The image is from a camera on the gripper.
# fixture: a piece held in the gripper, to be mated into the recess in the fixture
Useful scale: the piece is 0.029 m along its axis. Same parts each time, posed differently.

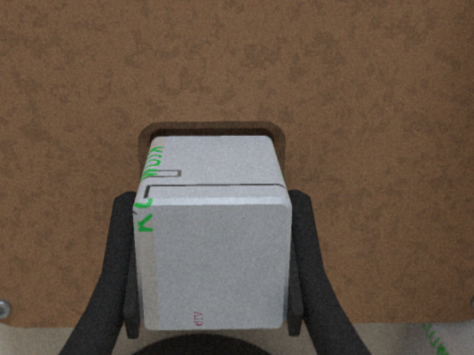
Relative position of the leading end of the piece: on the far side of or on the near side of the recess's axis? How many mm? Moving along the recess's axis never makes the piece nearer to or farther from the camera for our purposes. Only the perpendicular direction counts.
0 mm
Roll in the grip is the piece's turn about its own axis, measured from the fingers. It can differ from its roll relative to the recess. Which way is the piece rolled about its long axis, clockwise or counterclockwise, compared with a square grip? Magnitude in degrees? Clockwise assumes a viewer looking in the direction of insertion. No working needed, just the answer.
0.0 deg
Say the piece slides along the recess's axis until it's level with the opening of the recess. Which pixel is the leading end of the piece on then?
(212, 190)

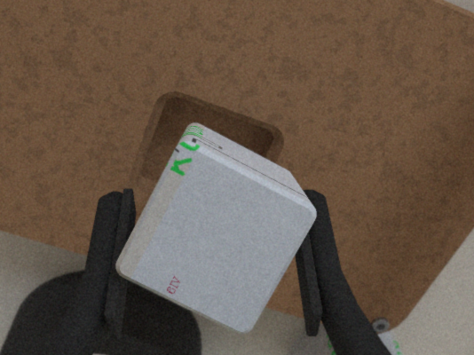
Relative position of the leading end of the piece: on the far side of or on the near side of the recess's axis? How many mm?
1 mm to the far side
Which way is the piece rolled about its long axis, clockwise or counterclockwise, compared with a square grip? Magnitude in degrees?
28.3 deg clockwise
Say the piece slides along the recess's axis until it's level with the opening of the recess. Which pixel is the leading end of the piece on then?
(216, 169)

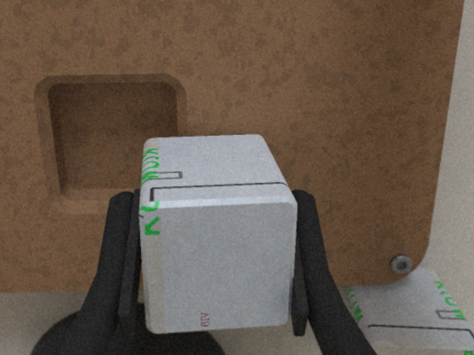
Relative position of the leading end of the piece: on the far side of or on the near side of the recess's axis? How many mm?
4 mm to the far side
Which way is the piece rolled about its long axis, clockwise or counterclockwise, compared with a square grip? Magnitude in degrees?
0.0 deg
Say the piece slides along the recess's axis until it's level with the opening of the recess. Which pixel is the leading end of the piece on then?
(205, 188)

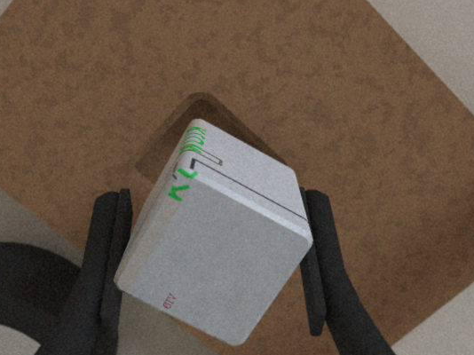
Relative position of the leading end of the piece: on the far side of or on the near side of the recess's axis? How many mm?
1 mm to the near side
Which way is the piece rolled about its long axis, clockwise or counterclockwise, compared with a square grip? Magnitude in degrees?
29.6 deg clockwise
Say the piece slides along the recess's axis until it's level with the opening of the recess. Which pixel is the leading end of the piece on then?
(218, 173)
